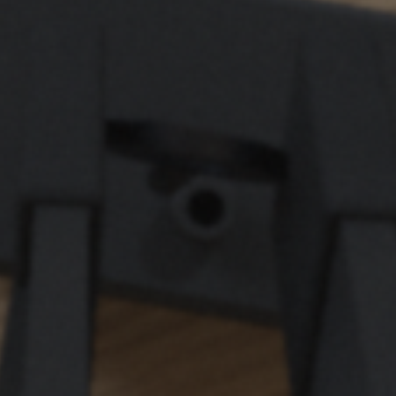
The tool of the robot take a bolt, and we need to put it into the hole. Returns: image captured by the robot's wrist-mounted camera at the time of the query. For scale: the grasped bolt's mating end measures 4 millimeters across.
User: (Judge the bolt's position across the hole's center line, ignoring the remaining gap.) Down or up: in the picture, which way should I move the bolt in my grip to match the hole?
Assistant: down

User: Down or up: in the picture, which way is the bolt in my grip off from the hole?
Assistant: up

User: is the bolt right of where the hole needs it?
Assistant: no

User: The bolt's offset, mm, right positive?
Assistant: -5 mm
